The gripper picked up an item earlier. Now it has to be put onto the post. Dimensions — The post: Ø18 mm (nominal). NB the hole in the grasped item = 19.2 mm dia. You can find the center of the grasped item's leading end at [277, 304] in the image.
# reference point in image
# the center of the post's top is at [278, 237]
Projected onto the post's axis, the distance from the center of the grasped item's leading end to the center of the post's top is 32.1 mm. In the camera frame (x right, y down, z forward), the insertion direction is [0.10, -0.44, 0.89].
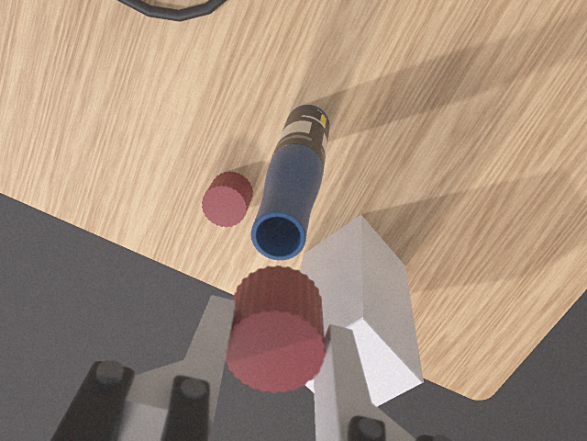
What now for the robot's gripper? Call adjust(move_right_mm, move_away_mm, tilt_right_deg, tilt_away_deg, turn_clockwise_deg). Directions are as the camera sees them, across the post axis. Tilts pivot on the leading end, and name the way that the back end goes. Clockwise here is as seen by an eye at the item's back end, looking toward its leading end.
adjust(-4.5, -2.5, -5, 3, 0)

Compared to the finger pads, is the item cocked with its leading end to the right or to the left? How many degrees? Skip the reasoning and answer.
0°

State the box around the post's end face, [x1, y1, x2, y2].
[250, 212, 305, 260]

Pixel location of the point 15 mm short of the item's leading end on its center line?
[275, 338]

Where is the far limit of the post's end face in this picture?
[272, 260]

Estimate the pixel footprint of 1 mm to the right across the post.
3.1

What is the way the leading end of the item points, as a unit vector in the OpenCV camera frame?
[0.01, -0.42, 0.91]

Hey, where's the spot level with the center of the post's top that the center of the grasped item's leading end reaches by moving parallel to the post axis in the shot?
[290, 246]
